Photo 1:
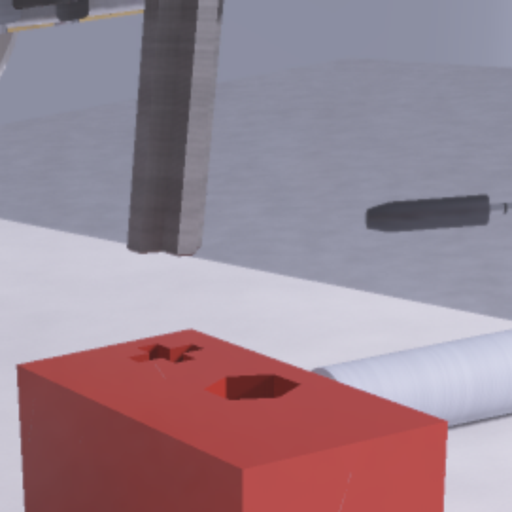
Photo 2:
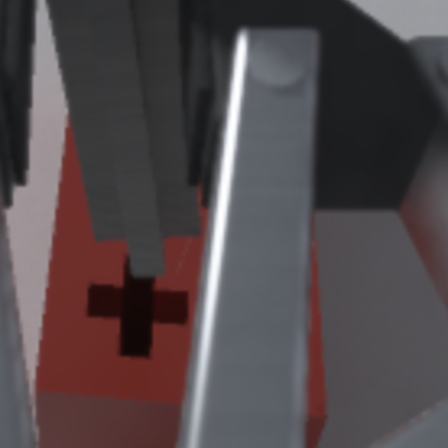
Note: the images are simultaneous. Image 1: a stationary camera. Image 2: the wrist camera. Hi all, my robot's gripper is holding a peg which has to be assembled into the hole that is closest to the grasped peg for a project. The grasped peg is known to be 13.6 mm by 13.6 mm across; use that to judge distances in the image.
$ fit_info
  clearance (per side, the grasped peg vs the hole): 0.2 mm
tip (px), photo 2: (147, 225)
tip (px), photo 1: (164, 250)
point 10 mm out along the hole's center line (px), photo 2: (139, 269)

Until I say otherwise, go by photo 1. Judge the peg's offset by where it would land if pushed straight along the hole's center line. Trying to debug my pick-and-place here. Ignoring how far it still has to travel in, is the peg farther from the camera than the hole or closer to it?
Closer

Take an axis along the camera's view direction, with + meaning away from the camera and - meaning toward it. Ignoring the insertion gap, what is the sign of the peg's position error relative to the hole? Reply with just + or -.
-
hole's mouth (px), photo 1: (165, 353)
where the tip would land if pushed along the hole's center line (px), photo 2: (143, 295)
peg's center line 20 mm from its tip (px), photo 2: (135, 135)
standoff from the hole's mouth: 19.4 mm
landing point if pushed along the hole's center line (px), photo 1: (166, 355)

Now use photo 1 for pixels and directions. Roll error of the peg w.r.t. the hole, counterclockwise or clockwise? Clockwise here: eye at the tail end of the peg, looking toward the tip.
counterclockwise

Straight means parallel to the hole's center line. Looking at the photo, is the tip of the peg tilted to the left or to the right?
To the left.

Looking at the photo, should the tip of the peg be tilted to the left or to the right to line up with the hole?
To the right.

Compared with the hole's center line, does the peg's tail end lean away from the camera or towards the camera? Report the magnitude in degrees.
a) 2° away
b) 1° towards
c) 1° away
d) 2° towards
a

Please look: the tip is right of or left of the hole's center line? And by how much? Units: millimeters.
0.0 mm
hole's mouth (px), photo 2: (137, 304)

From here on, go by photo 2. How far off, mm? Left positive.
-0.7 mm
